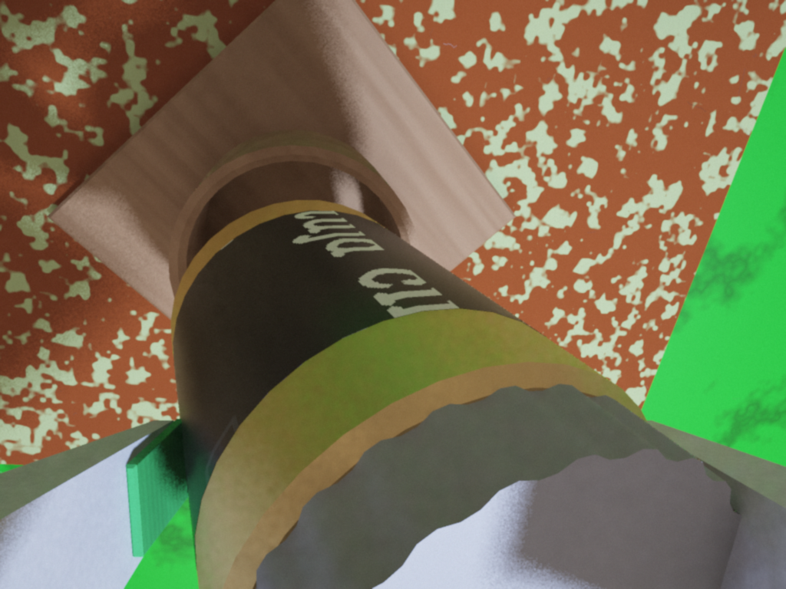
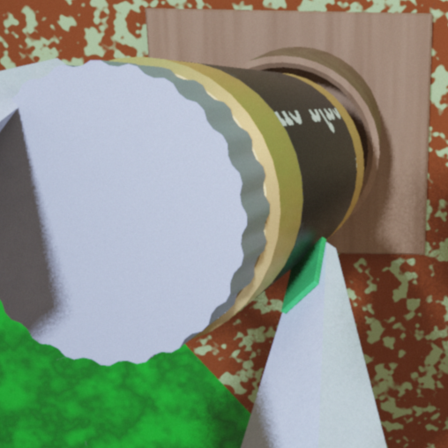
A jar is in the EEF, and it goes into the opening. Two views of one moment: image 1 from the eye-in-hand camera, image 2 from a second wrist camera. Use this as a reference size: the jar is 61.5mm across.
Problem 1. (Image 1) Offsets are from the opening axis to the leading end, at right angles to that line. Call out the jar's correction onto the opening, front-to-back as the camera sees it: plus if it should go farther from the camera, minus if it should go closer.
-3 mm

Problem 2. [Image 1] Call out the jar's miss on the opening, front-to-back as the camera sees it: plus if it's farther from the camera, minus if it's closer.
+3 mm

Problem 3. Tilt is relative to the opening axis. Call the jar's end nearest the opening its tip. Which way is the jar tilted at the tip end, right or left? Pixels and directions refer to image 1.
Left

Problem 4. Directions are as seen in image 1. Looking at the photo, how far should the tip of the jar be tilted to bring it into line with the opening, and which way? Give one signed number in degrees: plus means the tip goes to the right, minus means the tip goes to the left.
13.0°
